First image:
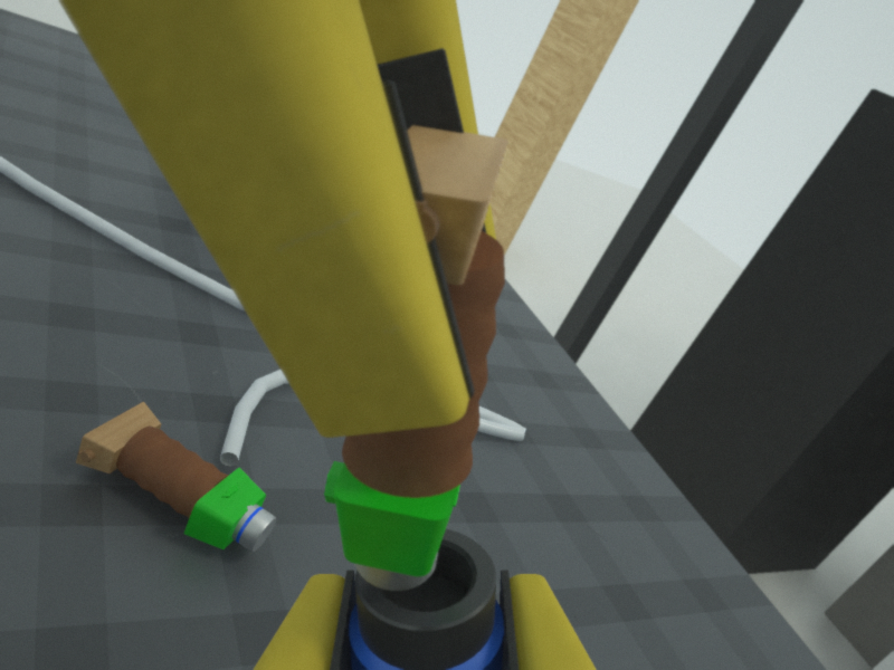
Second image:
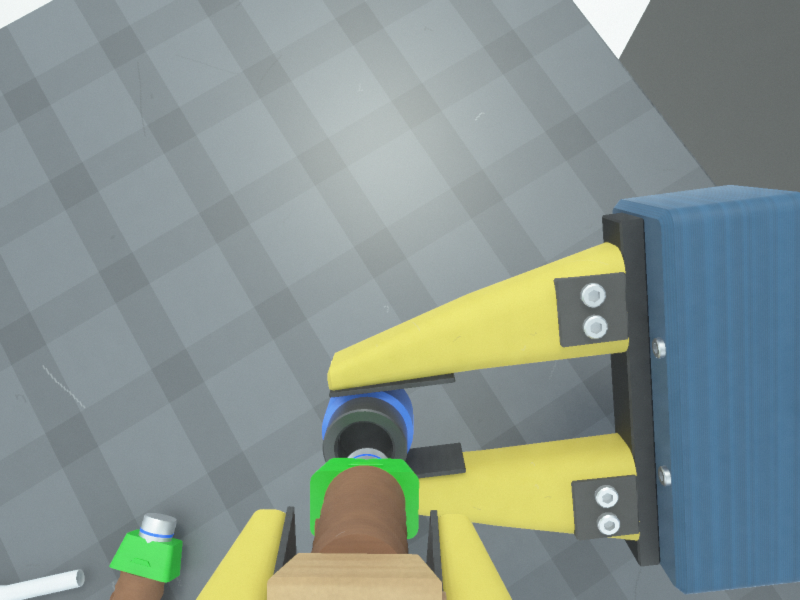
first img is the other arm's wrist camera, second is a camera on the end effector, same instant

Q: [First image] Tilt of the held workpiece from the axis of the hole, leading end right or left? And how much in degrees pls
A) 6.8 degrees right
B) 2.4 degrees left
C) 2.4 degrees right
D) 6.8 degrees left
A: D
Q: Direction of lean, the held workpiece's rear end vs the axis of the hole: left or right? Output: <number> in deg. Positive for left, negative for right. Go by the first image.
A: -6.8
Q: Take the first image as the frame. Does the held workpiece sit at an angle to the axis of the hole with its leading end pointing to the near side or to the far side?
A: Far side
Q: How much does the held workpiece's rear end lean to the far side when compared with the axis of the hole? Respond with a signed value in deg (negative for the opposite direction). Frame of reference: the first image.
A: -3.5
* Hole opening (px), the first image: [426, 572]
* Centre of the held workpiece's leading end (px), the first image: [394, 559]
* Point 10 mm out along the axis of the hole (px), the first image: [425, 520]
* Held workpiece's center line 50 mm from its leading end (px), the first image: [433, 249]
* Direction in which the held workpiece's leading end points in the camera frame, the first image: [-0.12, 0.87, 0.48]
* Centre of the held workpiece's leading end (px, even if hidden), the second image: [367, 471]
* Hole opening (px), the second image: [364, 449]
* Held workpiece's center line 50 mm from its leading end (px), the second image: [357, 578]
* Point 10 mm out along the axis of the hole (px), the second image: [361, 468]
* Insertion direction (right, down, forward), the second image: [0.02, -0.22, 0.97]
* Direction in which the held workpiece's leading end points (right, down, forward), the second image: [-0.02, -0.10, 1.00]
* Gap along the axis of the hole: 2.7 mm
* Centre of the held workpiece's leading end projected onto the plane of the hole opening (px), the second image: [368, 466]
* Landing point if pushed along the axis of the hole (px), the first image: [395, 573]
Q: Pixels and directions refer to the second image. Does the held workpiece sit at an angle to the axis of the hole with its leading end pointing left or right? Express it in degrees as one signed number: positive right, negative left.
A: -0.9
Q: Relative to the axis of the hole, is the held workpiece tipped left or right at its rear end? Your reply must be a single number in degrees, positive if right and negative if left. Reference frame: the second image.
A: 0.9
